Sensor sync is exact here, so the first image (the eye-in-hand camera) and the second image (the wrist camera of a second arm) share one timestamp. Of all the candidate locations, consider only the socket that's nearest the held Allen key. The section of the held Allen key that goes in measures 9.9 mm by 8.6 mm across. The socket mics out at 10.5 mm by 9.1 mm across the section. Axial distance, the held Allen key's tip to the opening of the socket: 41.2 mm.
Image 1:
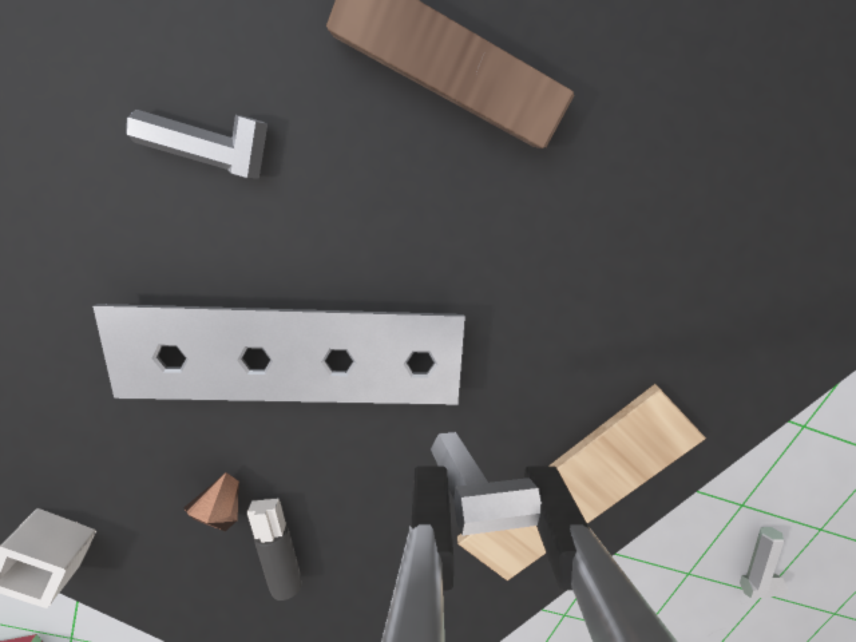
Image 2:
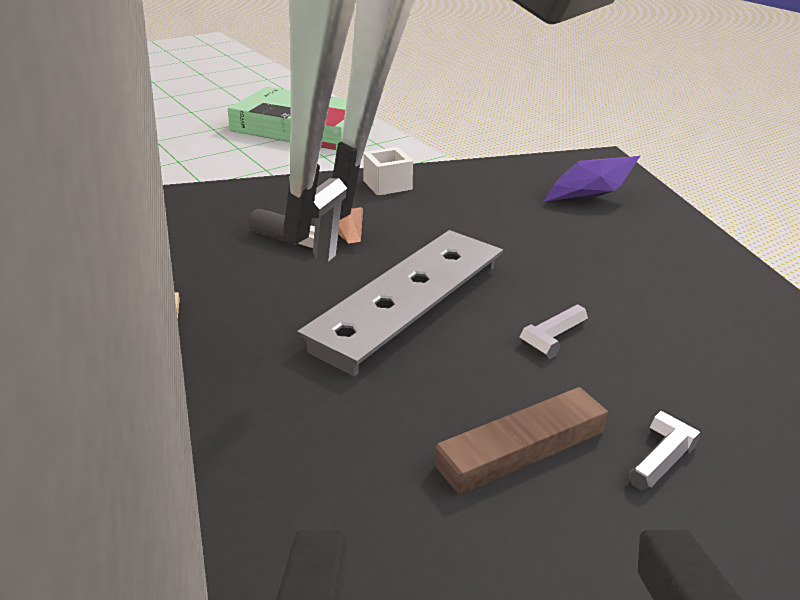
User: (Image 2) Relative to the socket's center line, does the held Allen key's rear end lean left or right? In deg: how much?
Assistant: 6° right
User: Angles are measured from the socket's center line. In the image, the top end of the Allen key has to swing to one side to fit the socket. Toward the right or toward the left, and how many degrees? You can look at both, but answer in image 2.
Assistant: Toward the left, 6°
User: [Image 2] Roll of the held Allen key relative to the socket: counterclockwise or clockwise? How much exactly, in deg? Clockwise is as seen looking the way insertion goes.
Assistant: 3° counterclockwise
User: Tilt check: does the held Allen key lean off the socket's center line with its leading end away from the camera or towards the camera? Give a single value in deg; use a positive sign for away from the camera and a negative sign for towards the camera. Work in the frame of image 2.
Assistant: 15
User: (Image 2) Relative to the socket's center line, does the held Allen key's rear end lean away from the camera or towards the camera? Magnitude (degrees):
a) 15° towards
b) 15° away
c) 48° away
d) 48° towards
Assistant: a
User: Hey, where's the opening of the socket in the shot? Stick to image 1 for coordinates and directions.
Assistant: (420, 364)
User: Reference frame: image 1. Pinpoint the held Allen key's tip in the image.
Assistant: (447, 446)
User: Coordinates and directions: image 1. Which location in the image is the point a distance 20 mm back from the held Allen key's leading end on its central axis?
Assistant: (464, 478)
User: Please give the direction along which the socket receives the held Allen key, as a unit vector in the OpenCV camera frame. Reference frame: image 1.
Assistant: [-0.04, -0.37, 0.93]
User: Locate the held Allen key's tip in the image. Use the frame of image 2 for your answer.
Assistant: (324, 254)
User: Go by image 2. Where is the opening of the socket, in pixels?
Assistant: (345, 329)
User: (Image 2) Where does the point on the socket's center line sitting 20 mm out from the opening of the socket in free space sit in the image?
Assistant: (344, 293)
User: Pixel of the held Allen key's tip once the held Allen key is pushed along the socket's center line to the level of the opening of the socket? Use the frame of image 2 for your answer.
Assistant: (327, 332)
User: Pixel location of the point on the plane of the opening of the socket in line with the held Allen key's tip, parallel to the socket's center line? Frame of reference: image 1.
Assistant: (438, 377)
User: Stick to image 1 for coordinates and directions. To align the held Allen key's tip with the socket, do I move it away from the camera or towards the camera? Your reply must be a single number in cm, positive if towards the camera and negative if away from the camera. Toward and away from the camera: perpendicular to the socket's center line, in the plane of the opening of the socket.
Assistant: 0.59
